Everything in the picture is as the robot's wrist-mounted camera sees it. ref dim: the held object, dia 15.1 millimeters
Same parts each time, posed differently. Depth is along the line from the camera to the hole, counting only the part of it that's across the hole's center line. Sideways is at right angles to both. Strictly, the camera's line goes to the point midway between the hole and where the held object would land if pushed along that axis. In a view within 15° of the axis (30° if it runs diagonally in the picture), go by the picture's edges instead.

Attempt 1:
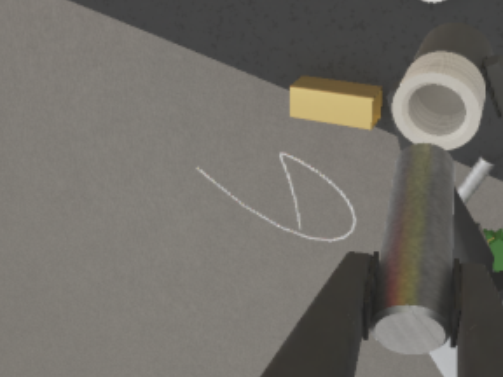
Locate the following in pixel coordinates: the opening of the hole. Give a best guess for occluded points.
[435, 113]
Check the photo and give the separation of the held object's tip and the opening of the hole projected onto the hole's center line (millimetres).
22.7 mm

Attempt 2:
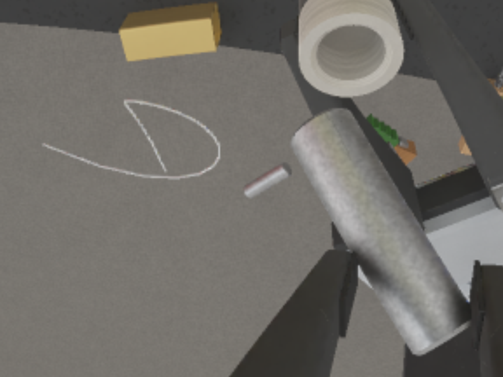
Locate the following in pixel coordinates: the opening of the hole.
[351, 57]
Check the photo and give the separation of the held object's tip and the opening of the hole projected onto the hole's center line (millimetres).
20.0 mm

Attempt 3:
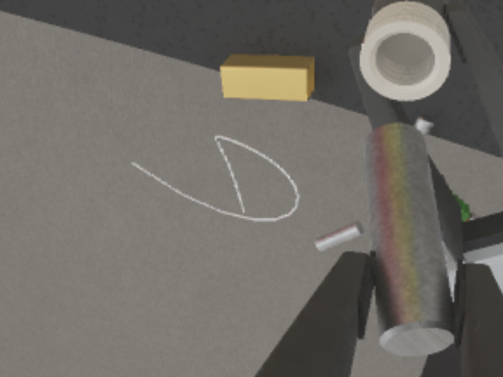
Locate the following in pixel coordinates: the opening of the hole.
[404, 62]
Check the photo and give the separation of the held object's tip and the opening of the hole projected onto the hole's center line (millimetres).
29.7 mm

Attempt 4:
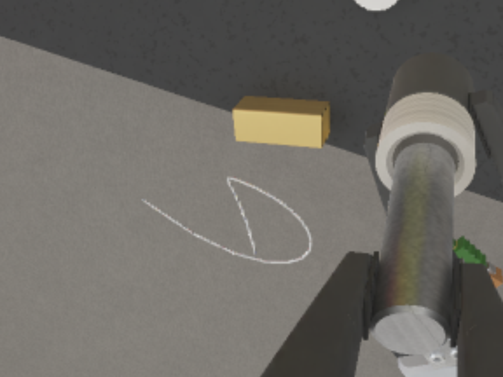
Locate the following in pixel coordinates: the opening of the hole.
[425, 164]
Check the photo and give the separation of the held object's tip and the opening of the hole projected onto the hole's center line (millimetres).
0.2 mm

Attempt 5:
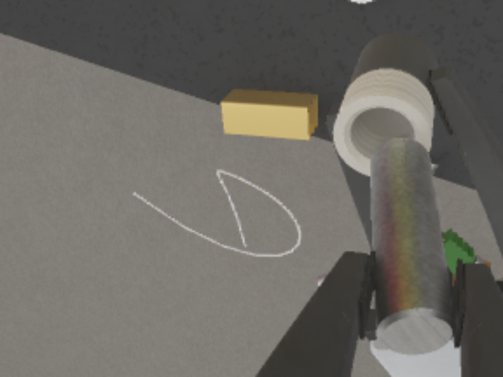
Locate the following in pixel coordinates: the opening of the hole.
[381, 139]
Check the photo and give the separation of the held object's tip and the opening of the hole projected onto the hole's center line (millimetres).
5.2 mm

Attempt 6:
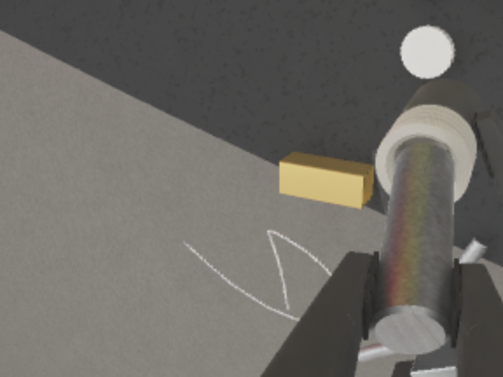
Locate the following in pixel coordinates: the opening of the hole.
[422, 169]
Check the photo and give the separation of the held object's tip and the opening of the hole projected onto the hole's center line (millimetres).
4.1 mm

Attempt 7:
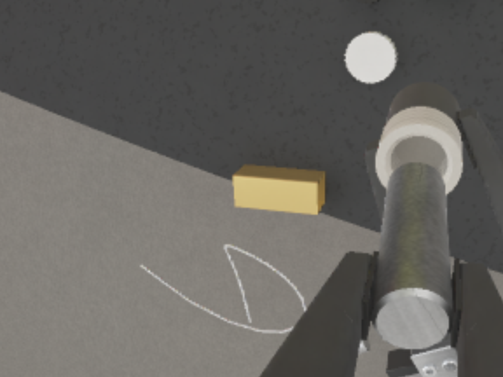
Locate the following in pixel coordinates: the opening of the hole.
[418, 164]
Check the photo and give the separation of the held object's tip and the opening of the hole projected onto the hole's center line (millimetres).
18.6 mm

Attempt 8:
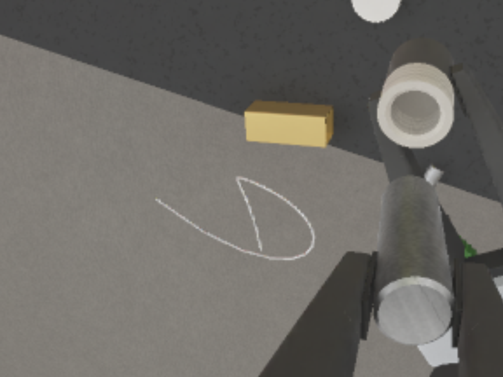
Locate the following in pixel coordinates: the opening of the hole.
[415, 115]
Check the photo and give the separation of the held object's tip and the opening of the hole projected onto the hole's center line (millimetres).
47.4 mm
